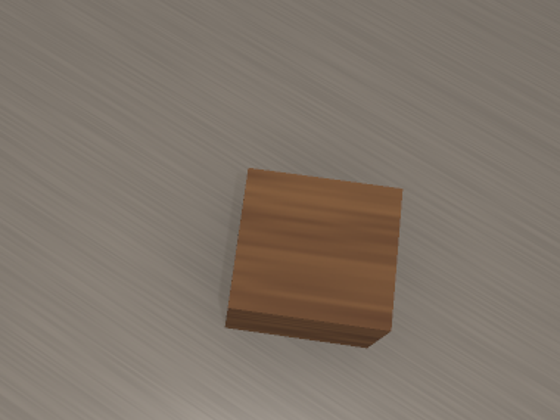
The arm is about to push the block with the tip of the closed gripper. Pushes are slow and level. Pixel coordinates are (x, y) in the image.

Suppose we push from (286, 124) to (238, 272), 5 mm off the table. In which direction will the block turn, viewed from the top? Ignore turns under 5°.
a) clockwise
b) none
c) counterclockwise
c
